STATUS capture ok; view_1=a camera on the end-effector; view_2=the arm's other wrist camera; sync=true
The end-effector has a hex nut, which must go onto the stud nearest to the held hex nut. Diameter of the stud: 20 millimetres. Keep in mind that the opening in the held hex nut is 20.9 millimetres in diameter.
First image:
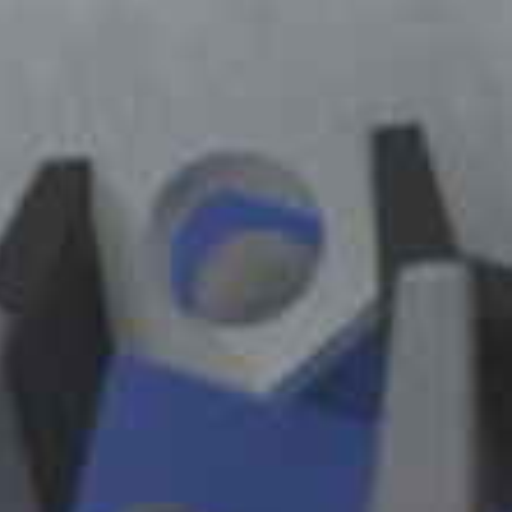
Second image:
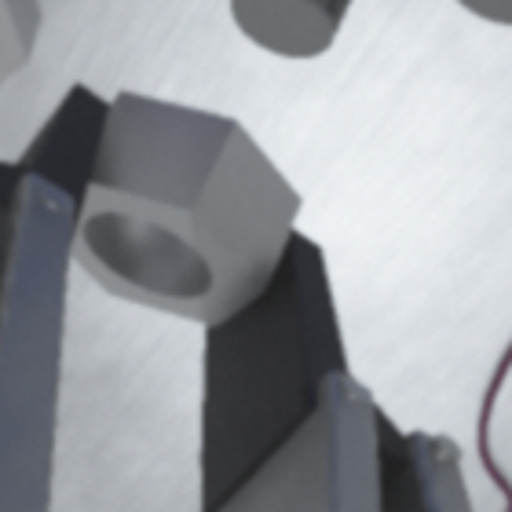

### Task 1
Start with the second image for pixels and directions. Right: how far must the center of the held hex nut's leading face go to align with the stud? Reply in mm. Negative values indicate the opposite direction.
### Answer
2.0
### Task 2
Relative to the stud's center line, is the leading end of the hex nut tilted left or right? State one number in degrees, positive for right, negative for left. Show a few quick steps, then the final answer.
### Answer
Leading end at (191, 168)
10 mm back along its center line: (165, 219)
If it were straight, that would be at (164, 220)
The difference has a component of 0.7 px right
At about 6.67 px/mm, that's 0.7 / 6.67 = 0.1 mm
Its rear end leans asin(0.1 / 10) = 1° that way, so its leading end points left
=> -1
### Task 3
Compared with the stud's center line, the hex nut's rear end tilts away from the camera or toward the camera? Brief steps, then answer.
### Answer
Leading end at (191, 168)
10 mm back along its center line: (165, 219)
If it were straight, that would be at (164, 220)
The difference has a component of 1.1 px toward the camera
At about 2.94 px/mm, that's 1.1 / 2.94 = 0.4 mm
Its rear end leans asin(0.4 / 10) = 2° that way, so its leading end points away from the camera
=> Toward
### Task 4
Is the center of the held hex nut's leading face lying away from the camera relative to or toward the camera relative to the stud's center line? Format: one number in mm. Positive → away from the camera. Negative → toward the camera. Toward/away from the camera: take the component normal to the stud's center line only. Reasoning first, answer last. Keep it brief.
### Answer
The second image: leading end at (191, 168), stud at (279, 23)
The first image: leading end at (252, 265), stud at (258, 291)
Let g be the gap along the axis, d the offset away from the second image's camera, and s the offset to the right in the second image
s ≈ -2.0 mm
In the second image it looks 26.1 mm out along the axis: 0.8 g + 0.6 d = 26.1
In the first image it looks 3.2 mm out along the axis: 0.24 g + 0.95 d + 0.19 s = 3.2
Solving: g = 36.8 mm, d = -5.5 mm
=> -5.5
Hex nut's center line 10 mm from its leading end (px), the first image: (242, 250)
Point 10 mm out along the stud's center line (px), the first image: (249, 276)
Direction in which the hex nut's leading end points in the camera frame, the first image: [0.07, 0.36, 0.93]
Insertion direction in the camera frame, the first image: [0.07, 0.39, 0.92]
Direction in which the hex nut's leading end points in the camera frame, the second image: [0.37, -0.70, 0.61]
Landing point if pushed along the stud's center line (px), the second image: (277, 1)
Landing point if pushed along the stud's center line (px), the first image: (282, 319)
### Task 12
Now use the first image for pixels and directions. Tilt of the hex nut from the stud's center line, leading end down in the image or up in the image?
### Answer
Up
